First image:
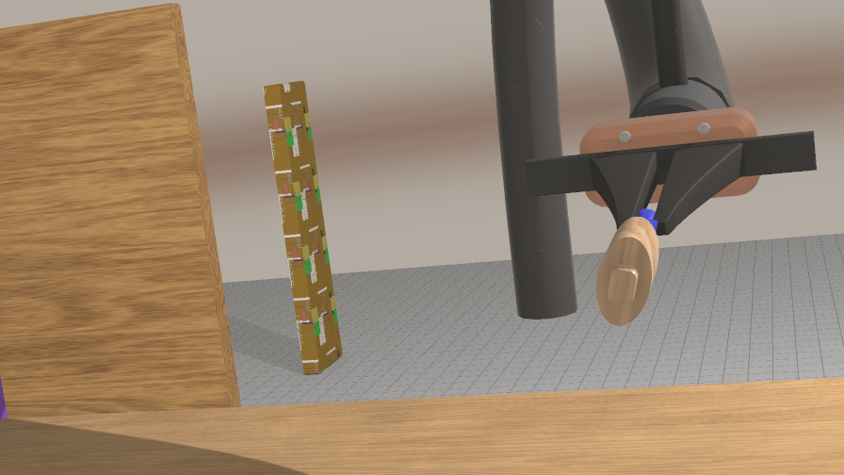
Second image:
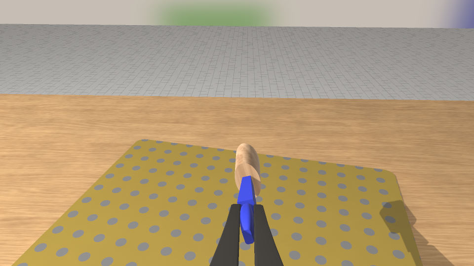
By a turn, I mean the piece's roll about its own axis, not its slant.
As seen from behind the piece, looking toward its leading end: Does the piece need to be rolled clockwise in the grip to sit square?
yes
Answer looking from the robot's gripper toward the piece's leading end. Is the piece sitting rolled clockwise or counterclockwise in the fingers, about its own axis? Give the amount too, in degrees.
16° counterclockwise
